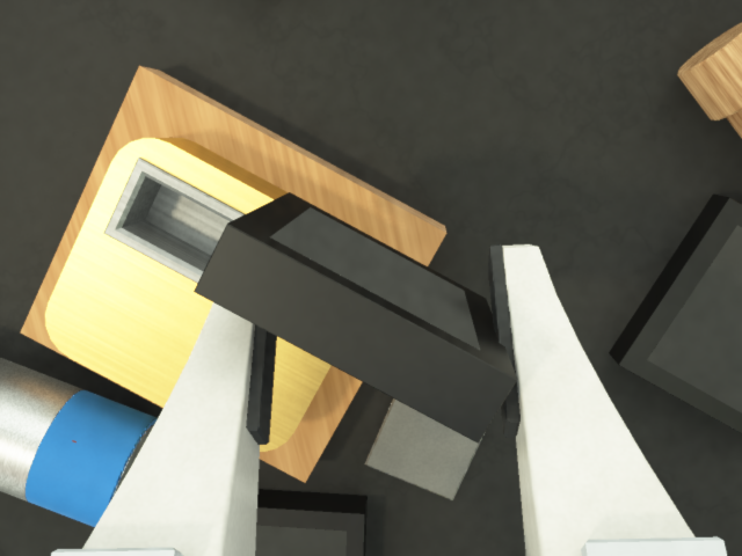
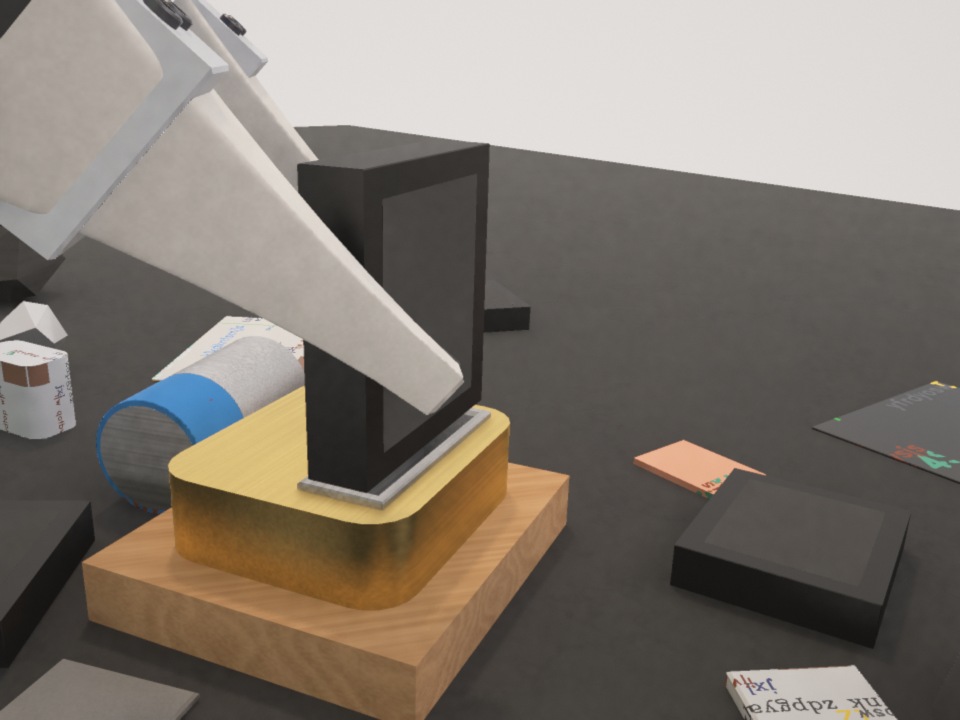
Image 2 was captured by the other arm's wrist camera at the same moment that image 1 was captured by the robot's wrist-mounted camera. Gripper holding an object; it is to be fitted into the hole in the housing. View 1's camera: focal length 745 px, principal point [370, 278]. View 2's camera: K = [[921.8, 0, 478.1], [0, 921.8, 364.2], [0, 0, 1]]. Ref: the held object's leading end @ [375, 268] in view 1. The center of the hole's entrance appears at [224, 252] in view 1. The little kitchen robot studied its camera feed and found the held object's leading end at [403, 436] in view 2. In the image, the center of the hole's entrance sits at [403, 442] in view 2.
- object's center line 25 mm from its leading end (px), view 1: [367, 294]
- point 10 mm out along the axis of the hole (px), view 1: [212, 259]
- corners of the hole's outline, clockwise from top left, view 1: [144, 176], [329, 276], [303, 326], [119, 228]
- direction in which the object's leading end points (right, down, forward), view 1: [0.06, -0.20, 0.98]
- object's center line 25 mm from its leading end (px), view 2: [404, 306]
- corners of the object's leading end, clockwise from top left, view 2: [307, 480], [432, 391], [481, 400], [366, 494]
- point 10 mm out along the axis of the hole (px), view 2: [403, 402]
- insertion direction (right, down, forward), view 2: [-0.03, 0.95, 0.32]
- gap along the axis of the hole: 18 mm
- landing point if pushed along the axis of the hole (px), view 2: [403, 521]
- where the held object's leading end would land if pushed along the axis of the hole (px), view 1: [380, 254]
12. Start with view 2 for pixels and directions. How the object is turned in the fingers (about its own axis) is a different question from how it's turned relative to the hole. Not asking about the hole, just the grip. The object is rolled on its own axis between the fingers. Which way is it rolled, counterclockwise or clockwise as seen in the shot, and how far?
Clockwise, 32°
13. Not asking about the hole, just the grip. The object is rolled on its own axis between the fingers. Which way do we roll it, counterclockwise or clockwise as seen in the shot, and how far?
Counterclockwise, 32°
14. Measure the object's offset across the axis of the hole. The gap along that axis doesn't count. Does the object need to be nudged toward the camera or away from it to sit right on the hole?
Away from it
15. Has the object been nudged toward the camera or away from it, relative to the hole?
Toward it
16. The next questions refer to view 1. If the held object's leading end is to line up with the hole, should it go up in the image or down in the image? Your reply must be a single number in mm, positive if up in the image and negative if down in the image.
0
